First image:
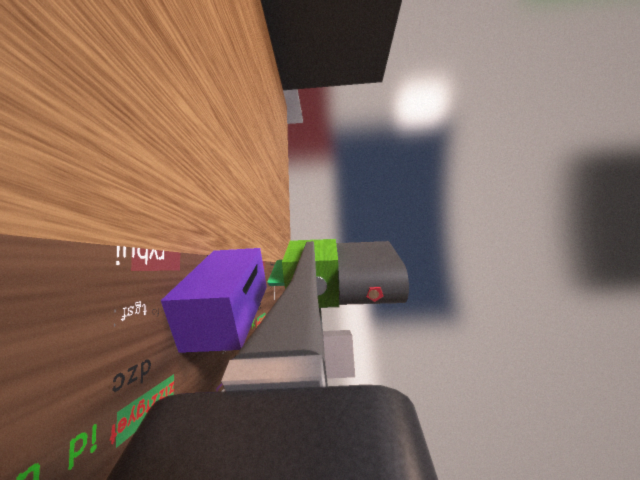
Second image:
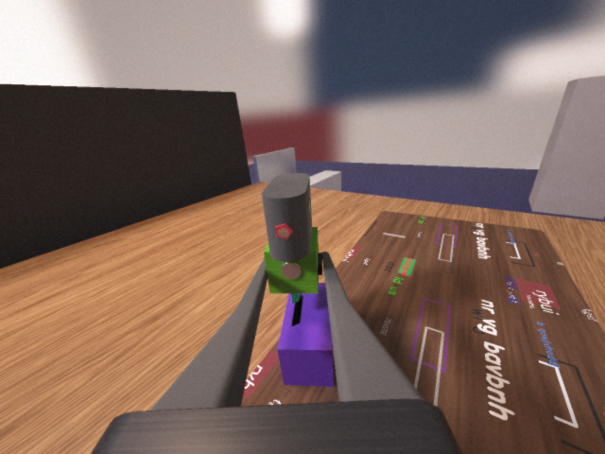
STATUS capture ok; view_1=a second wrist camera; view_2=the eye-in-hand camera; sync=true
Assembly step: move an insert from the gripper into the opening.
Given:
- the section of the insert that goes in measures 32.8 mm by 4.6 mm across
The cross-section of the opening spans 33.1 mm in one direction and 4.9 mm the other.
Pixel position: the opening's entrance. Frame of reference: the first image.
(251, 279)

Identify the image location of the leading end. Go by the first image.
(272, 273)

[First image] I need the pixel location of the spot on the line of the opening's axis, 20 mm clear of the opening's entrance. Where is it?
(281, 277)

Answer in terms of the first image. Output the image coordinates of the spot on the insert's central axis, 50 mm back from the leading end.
(347, 270)

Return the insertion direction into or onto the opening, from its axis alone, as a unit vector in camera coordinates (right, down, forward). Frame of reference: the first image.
[-1.00, 0.06, 0.04]

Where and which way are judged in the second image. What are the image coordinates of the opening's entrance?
(298, 308)

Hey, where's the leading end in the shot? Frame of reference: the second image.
(297, 289)

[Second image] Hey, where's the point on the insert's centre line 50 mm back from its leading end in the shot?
(292, 229)

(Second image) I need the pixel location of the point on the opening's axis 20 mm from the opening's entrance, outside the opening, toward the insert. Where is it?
(295, 287)

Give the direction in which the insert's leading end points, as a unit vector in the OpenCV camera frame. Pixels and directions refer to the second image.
[0.06, 0.90, 0.42]

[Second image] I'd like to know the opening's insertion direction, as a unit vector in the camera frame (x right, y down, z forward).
[0.08, 0.91, 0.42]

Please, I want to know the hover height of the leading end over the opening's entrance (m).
0.0128 m

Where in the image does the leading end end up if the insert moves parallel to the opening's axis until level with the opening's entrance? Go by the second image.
(299, 301)

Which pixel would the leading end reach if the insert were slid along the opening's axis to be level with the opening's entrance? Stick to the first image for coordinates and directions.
(254, 274)

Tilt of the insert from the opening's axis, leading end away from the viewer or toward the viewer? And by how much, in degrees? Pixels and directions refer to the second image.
0°

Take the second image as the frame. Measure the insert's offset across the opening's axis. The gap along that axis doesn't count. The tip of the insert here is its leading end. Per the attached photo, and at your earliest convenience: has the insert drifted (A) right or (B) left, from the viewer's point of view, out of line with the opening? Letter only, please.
A

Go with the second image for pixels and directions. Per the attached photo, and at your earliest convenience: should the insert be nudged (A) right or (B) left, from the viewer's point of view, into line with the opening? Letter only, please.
B

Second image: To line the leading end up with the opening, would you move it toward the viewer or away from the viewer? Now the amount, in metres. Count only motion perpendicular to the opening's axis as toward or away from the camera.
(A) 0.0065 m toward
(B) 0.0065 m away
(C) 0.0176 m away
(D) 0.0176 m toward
A

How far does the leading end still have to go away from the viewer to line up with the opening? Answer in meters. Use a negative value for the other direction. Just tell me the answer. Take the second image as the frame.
-0.0065

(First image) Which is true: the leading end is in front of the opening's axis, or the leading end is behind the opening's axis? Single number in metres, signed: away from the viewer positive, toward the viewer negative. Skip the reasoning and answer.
+0.0059

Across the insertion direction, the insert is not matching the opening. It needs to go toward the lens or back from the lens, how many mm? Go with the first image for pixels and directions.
Toward the lens, 5.9 mm.

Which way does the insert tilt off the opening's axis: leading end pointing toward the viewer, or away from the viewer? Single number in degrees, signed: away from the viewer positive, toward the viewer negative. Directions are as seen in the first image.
0
